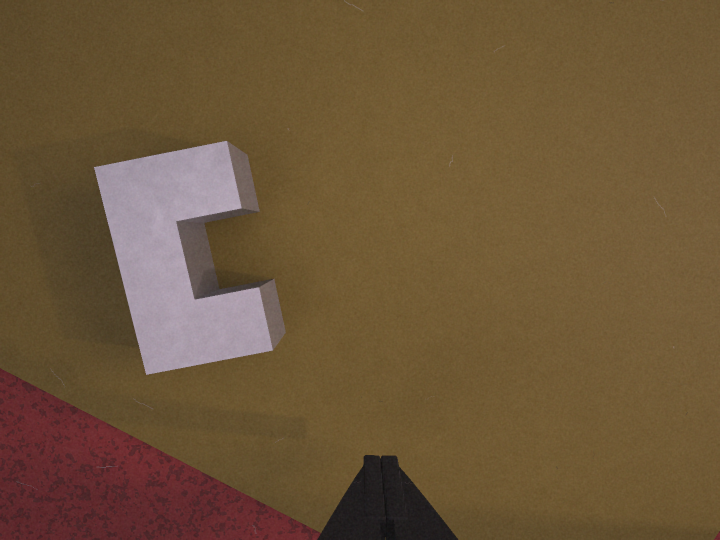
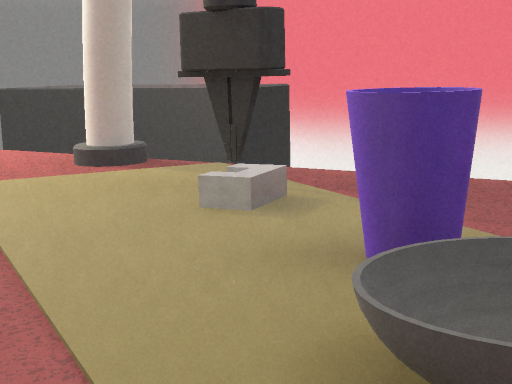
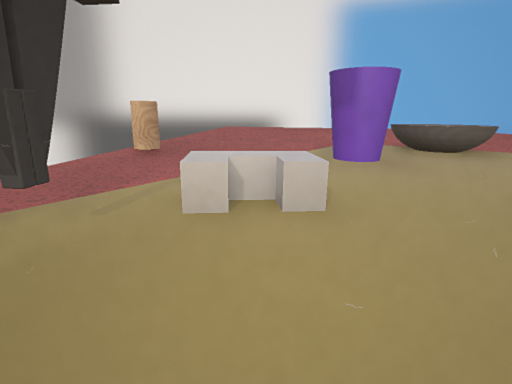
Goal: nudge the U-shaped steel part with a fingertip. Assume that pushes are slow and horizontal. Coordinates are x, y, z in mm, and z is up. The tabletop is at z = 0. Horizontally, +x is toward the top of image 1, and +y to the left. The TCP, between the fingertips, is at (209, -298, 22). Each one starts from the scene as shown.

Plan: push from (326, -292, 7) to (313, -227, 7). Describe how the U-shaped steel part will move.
It slides, and turns counterclockwise by about 30° (seen from above).

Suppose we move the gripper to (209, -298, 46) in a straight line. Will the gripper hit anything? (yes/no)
no

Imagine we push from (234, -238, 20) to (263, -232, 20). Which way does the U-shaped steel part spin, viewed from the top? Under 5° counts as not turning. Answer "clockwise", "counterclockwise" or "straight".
straight

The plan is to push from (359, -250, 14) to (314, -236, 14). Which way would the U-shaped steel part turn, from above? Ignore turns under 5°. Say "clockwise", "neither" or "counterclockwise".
neither

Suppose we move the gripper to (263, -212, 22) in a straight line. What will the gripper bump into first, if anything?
The U-shaped steel part

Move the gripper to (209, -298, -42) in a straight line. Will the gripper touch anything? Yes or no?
Yes

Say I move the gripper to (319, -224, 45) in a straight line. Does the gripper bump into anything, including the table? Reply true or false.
false

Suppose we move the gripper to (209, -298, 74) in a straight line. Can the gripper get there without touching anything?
Yes
